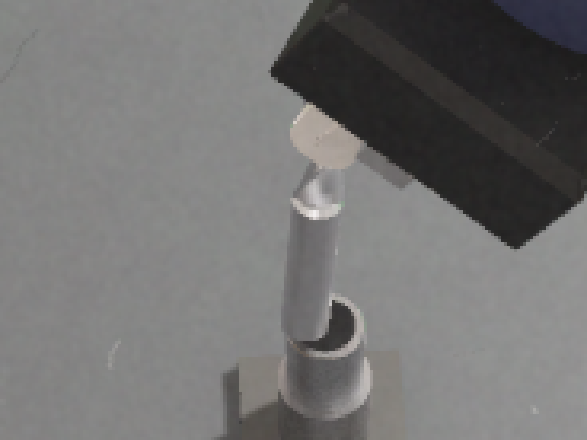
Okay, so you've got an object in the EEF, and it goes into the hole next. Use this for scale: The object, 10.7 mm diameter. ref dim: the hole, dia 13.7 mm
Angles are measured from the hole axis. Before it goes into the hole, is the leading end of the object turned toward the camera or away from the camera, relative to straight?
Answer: toward
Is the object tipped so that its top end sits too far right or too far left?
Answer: right
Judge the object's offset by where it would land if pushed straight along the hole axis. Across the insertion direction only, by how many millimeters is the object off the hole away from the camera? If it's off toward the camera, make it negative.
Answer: -2 mm
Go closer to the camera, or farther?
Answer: Farther.
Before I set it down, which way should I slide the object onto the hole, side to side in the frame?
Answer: Right
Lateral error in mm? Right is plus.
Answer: -5 mm
